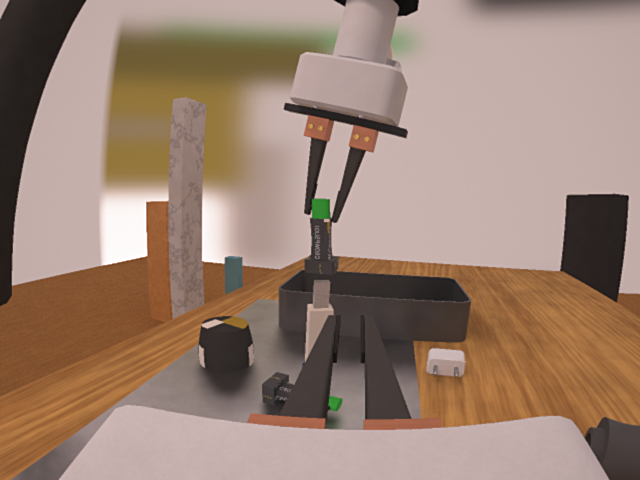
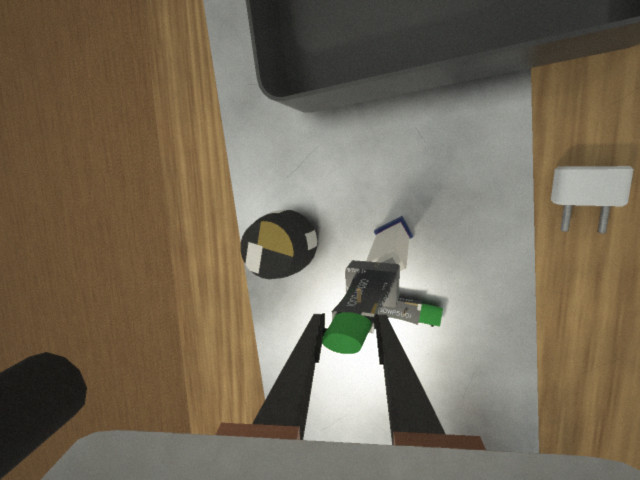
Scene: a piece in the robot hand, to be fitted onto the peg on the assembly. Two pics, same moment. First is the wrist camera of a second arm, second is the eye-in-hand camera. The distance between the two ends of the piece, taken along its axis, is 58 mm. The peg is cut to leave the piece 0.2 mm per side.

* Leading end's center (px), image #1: [321, 270]
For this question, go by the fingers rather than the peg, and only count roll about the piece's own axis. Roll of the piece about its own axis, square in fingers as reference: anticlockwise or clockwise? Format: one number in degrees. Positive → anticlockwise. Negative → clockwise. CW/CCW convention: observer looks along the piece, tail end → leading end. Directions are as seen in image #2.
0
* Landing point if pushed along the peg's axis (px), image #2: [376, 272]
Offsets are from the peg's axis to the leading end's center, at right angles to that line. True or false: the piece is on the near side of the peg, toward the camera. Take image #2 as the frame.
True
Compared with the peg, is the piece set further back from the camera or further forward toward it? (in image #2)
Further forward
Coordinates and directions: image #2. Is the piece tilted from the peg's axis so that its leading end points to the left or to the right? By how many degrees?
Right, 5 degrees
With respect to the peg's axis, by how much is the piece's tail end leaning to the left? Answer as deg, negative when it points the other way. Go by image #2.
5
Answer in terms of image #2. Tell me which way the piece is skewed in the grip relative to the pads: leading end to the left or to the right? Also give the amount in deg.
Right, 14 degrees
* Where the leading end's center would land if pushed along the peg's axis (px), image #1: [321, 278]
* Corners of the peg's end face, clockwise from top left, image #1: [314, 280], [328, 279], [330, 282], [315, 282]
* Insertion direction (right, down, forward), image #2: [0.26, -0.30, 0.92]
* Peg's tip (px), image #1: [322, 281]
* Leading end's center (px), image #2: [374, 278]
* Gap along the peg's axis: 0.007 m
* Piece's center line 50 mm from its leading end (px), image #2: [347, 331]
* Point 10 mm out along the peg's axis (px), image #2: [379, 291]
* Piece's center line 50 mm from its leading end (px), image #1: [321, 209]
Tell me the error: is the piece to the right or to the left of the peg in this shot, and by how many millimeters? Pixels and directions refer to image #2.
To the left, 4 millimeters
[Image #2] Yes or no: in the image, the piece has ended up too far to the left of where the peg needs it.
Yes
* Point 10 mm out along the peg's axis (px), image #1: [322, 269]
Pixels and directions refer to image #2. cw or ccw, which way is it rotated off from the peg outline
cw
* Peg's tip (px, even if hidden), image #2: [381, 282]
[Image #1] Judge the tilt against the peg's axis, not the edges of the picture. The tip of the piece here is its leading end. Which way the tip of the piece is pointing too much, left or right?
It points too much to the right.
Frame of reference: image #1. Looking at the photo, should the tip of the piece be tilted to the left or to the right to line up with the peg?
To the left.
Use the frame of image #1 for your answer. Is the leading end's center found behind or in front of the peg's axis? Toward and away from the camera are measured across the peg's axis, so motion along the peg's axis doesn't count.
Behind
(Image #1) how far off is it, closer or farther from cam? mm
farther, 6 mm
